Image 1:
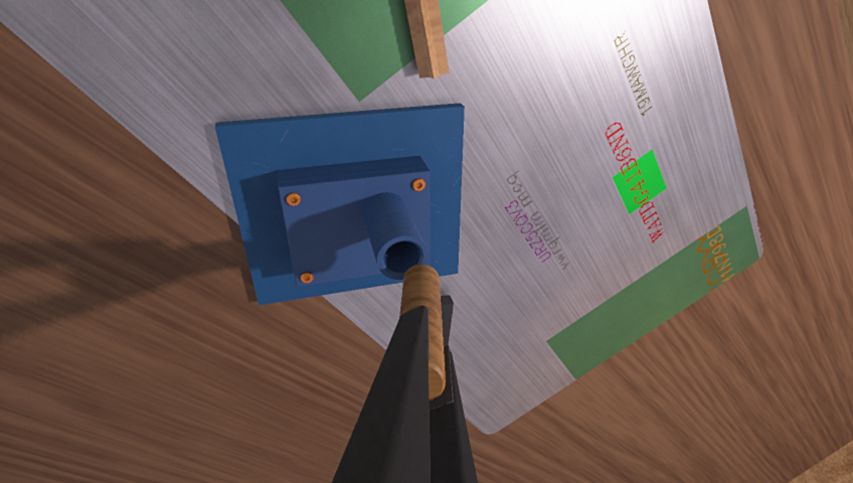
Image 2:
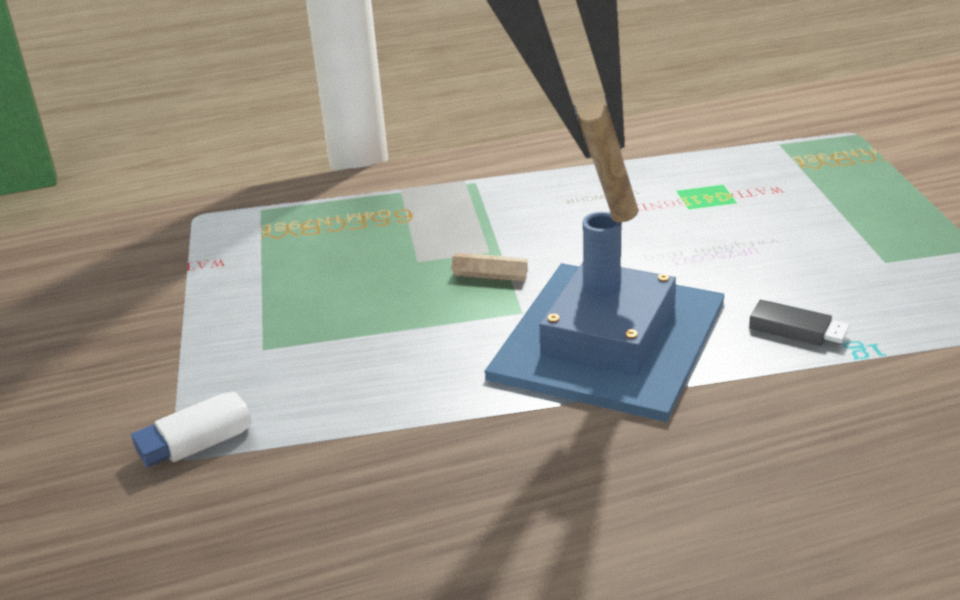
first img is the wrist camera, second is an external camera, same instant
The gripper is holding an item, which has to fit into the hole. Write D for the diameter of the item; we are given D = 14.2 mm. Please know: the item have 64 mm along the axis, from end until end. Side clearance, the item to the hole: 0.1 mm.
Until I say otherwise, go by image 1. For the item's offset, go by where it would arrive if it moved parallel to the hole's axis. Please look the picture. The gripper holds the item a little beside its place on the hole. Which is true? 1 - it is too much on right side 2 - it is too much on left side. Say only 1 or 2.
1

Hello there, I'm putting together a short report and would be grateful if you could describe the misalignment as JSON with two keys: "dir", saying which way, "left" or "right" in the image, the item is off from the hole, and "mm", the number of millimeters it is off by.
{"dir": "right", "mm": 4}

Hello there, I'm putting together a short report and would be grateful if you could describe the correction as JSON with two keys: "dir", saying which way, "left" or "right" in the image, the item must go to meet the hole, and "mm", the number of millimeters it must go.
{"dir": "left", "mm": 4}

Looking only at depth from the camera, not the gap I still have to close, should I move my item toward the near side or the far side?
Toward the near side.

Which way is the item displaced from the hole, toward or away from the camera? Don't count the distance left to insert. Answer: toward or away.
away

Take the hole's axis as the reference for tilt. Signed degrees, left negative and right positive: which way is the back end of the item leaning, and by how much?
-11°

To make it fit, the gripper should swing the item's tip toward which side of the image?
Left

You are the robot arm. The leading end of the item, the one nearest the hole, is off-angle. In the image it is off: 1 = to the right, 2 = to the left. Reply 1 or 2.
1

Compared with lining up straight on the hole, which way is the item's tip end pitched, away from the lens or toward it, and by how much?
Away from the lens, 15°
